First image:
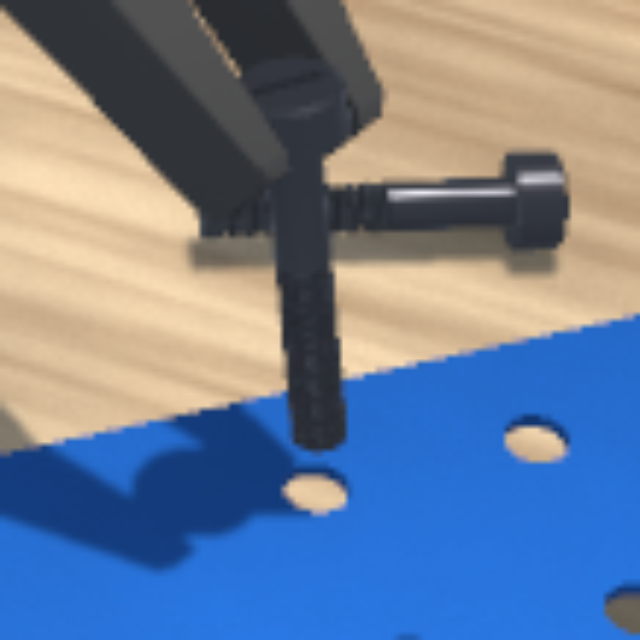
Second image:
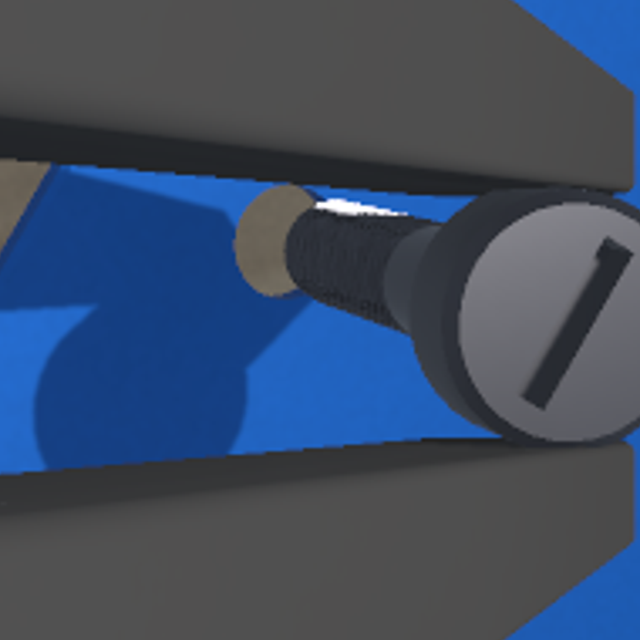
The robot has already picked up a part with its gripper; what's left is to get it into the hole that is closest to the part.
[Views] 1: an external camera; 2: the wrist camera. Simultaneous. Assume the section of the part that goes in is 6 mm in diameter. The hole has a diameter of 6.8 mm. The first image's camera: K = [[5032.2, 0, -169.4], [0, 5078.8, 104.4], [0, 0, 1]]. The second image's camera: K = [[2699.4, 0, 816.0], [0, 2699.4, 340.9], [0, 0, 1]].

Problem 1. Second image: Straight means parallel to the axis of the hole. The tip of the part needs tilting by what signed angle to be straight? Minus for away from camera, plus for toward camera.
+15°

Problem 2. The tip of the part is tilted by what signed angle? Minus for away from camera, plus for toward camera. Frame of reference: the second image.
-15°

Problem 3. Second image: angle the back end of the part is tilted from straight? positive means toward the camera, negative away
+15°

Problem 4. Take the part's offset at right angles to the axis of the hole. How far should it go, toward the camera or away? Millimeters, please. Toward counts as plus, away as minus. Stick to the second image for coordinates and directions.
-0.7 mm

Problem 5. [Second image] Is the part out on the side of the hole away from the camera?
No
